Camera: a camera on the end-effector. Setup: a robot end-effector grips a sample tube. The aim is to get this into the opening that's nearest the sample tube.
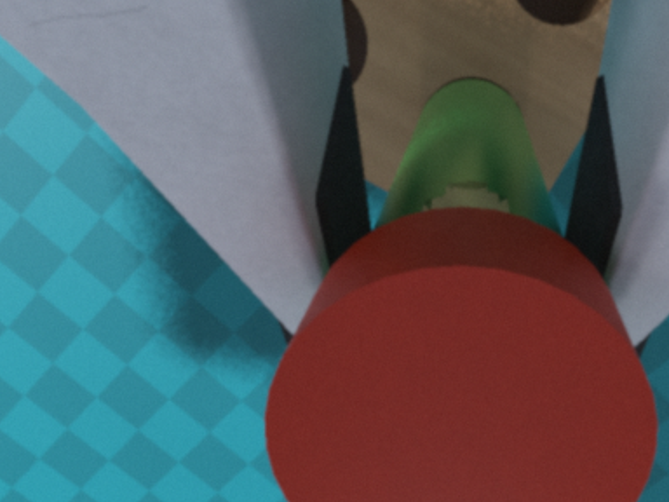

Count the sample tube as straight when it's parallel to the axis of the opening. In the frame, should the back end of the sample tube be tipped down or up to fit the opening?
up
